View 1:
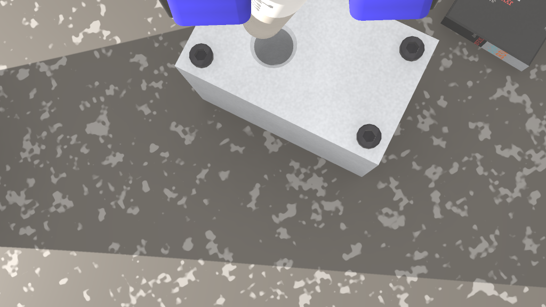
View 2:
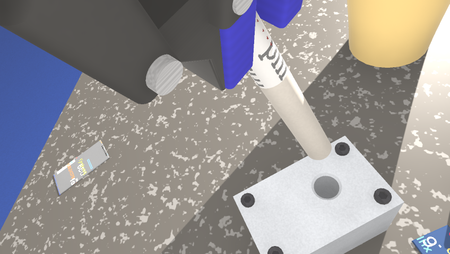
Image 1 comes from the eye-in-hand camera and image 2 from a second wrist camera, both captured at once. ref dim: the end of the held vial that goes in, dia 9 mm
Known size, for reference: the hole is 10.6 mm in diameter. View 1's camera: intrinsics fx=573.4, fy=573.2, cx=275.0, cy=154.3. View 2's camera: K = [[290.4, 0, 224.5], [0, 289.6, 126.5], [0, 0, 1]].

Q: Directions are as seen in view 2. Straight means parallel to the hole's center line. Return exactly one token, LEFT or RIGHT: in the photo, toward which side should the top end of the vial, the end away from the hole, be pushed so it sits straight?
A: RIGHT
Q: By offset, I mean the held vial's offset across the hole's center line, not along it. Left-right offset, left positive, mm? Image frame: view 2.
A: 2.1 mm
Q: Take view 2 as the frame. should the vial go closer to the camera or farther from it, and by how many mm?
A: closer to the camera, 2.2 mm
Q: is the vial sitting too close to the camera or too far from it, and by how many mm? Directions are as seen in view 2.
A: too far from the camera, 2.2 mm
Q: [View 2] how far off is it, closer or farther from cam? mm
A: farther, 2.2 mm
